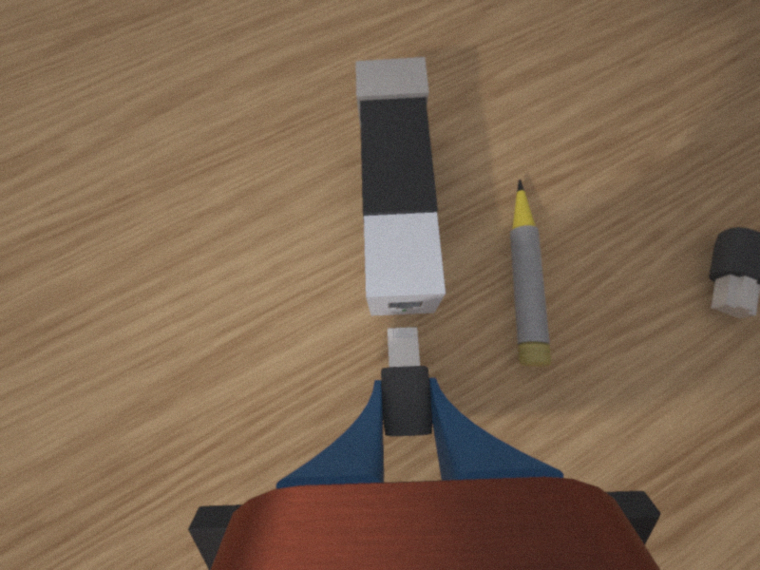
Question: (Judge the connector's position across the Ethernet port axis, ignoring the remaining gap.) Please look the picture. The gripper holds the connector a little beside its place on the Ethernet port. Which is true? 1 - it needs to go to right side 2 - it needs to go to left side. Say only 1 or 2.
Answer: 1
